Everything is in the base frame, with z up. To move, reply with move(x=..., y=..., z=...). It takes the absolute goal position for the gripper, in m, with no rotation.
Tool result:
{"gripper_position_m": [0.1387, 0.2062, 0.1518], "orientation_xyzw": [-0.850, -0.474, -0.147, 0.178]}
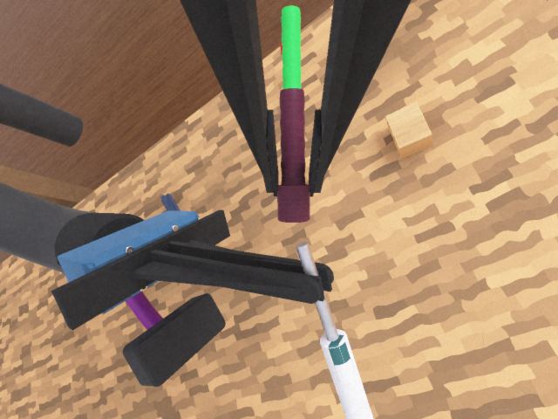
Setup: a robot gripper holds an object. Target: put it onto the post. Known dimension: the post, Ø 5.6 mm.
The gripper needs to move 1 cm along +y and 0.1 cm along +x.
move(x=0.1397, y=0.2162, z=0.1518)
